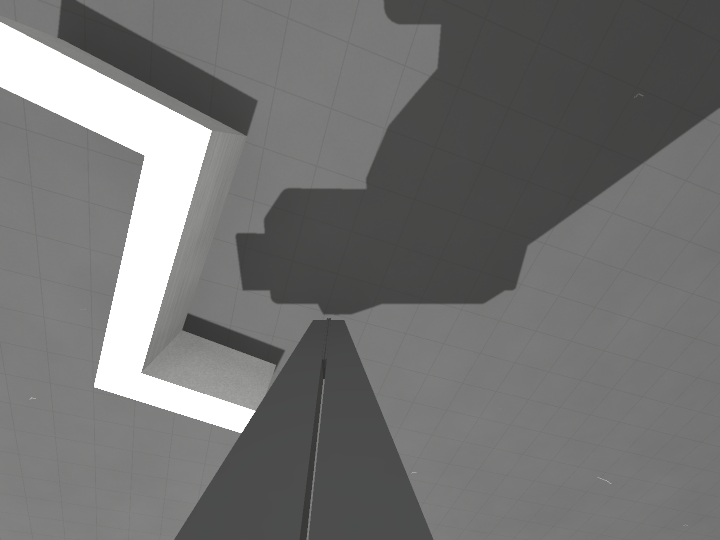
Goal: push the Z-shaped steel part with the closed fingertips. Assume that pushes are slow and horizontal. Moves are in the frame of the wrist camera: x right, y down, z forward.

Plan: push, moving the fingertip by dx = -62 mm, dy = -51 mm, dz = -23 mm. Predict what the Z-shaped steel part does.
It slides, and turns counterclockwise by about 15° (seen from above).
